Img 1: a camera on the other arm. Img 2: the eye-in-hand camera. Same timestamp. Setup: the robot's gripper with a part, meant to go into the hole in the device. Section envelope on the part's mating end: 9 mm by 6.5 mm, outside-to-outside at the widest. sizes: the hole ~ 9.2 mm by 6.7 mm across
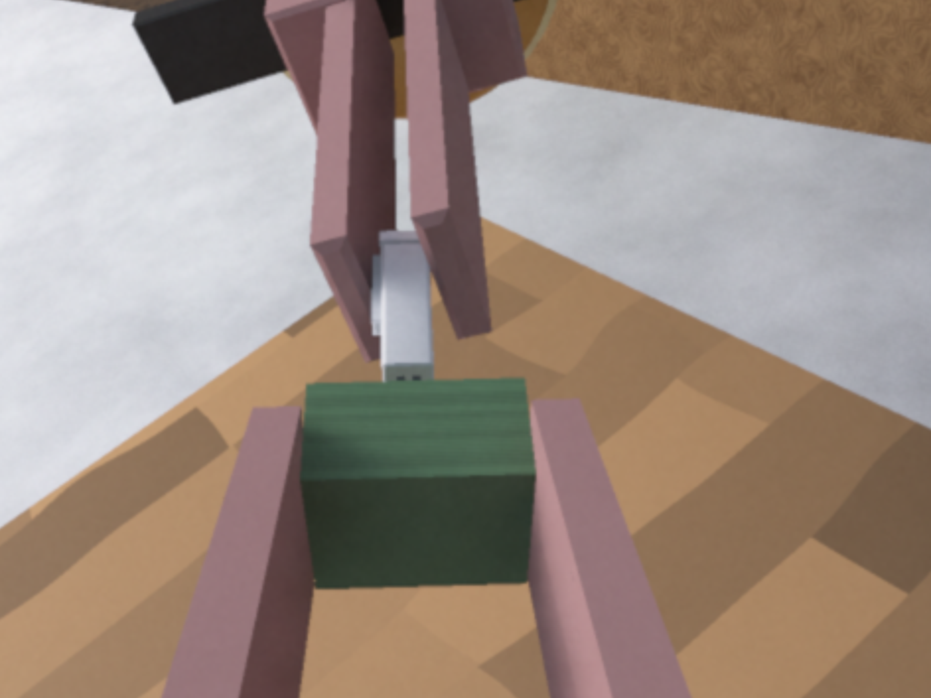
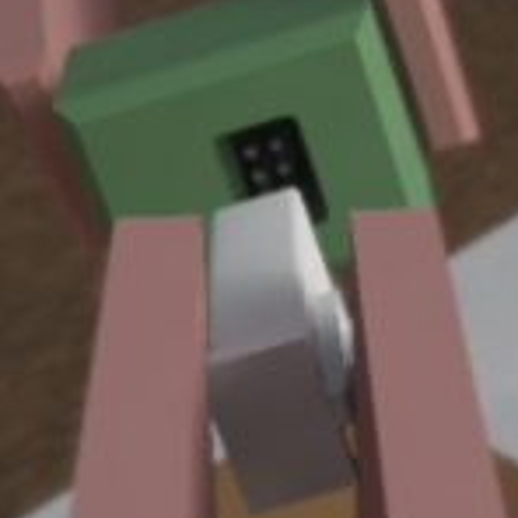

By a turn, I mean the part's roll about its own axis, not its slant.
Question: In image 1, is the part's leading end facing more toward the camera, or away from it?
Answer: toward
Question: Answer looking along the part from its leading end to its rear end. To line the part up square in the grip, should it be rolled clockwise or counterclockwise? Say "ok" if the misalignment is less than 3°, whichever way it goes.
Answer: counterclockwise
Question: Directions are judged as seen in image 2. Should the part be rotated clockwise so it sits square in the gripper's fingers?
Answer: yes
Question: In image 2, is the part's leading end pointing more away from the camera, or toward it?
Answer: away
